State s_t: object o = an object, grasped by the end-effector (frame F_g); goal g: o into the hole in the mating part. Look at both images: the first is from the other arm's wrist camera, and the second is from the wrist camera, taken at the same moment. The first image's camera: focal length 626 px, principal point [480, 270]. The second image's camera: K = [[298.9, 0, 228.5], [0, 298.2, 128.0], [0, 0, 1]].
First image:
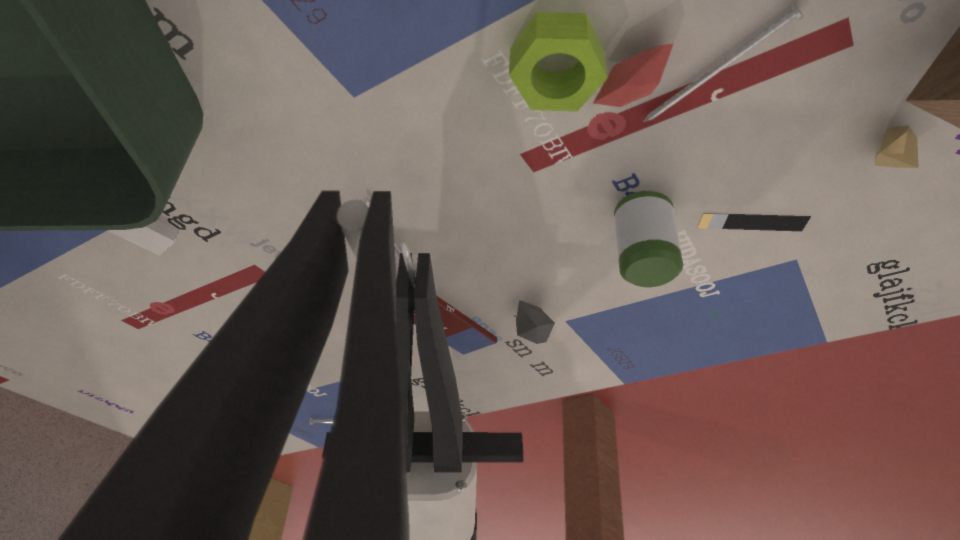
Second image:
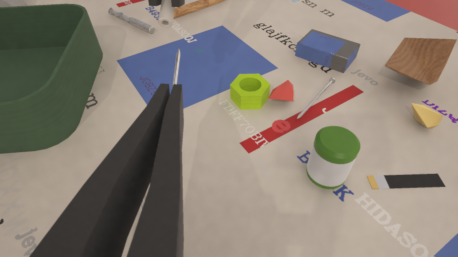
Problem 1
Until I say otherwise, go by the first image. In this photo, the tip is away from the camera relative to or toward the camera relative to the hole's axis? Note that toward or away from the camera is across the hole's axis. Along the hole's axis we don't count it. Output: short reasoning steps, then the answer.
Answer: The first image: tip at [403, 241], hole at [368, 250]
The second image: tip at [179, 48], hole at [165, 23]
Let g be the gap along the axis, d the offset away from the first image's camera, and s the offset to the right in the first image
s ≈ 9.9 mm
In the first image it looks 1.5 mm out along the axis: 0.37 g - 0.93 d + 0.07 s = 1.5
In the second image it looks 11.7 mm out along the axis: 0.73 g + 0.68 d + 0.06 s = 11.7
Solving: g = 11.7 mm, d = 3.8 mm
Answer: Away
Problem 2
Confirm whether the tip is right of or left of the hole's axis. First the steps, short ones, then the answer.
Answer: Tip at [403, 241], hole at [368, 250]
Gap along the axis ≈ 11.6 mm
Pushed straight in, it lands at [399, 226]
Its miss has a component of 36.7 px right
Scale that way ≈ 3.71 px/mm
Offset = 36.7 / 3.71 = 9.9 mm
Answer: Right
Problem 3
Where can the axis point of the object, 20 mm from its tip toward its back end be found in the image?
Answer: [409, 263]
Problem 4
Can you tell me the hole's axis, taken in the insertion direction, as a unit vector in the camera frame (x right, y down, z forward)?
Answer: [0.02, -0.31, -0.95]
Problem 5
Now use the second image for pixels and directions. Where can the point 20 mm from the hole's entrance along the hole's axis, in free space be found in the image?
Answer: [161, 51]
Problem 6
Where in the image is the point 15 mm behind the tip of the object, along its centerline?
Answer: [176, 70]
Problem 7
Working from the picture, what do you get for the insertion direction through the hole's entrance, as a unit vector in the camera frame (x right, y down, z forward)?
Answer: [0.03, -0.91, 0.42]
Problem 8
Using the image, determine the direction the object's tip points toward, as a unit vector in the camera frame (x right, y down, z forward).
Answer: [0.03, -0.91, 0.42]
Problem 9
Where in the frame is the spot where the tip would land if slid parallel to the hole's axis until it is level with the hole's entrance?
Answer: [180, 33]
